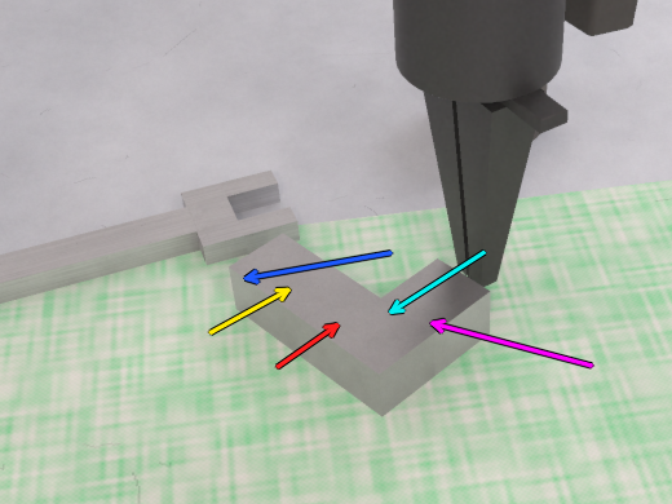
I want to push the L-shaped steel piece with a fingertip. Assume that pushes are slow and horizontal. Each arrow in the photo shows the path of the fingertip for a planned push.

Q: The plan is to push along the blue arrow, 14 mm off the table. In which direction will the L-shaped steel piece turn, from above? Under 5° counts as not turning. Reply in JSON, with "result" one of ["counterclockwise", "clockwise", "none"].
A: {"result": "counterclockwise"}

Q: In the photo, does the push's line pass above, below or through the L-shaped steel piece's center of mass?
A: Above it

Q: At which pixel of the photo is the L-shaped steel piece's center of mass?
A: [358, 319]

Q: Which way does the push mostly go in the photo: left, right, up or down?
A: left

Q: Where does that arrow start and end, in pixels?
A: From [390, 253] to [246, 278]
